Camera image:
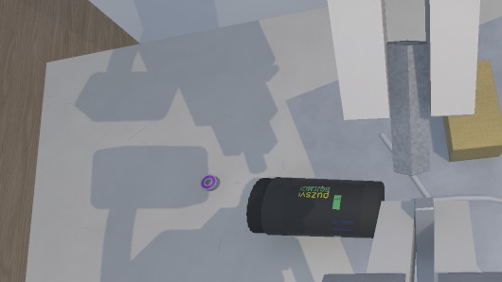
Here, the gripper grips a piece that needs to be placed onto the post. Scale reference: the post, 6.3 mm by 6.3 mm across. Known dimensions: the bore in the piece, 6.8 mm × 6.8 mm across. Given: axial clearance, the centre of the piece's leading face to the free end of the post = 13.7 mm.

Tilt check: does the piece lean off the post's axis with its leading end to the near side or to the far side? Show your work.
Leading end at (411, 167)
30 mm back along its center line: (408, 71)
If it were straight, that would be at (407, 73)
The difference has a component of 2.5 px to the far side
At about 0.97 px/mm, that's 2.5 / 0.97 = 2.6 mm
Its back end leans asin(2.6 / 30) = 5° that way, so its leading end points to the near side
Final answer: near side
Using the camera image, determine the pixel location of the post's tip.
(423, 202)
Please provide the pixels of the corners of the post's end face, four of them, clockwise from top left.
(415, 198), (431, 197), (432, 207), (415, 208)
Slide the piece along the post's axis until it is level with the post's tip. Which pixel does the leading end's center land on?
(413, 203)
